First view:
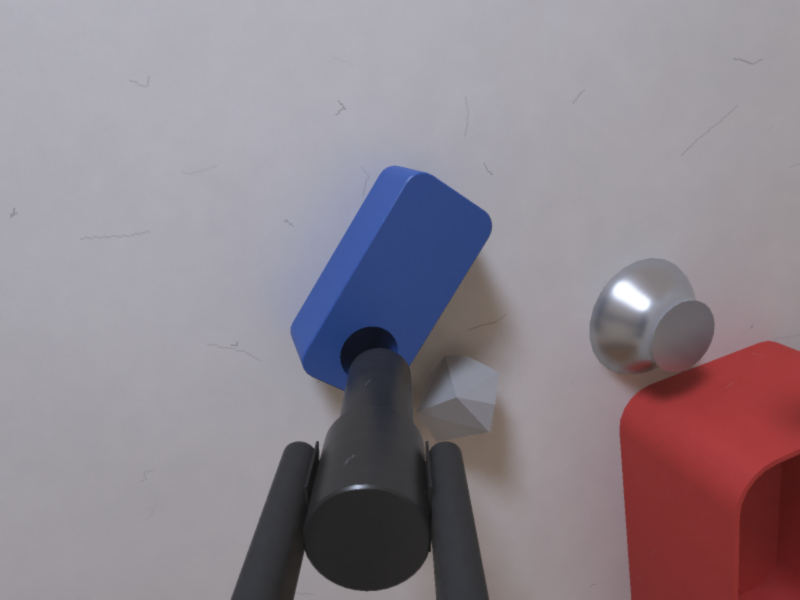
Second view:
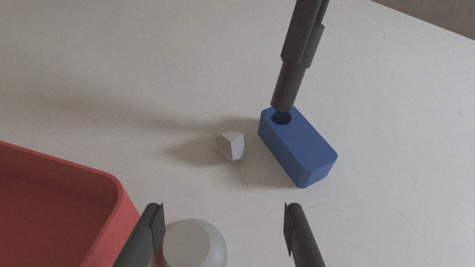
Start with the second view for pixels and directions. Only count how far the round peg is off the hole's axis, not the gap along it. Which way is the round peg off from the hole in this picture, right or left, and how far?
Left, 2.5 mm

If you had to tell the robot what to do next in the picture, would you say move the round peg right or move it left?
I'd say move it right.

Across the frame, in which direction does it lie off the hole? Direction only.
left

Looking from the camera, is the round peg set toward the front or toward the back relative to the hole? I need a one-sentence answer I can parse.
It is set toward the back.

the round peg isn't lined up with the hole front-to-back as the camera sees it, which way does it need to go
forward, toward the camera

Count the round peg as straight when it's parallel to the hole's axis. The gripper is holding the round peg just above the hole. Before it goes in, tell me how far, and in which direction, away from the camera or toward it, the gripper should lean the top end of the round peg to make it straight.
17.3 degrees, toward the camera

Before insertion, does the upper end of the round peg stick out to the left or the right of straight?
right
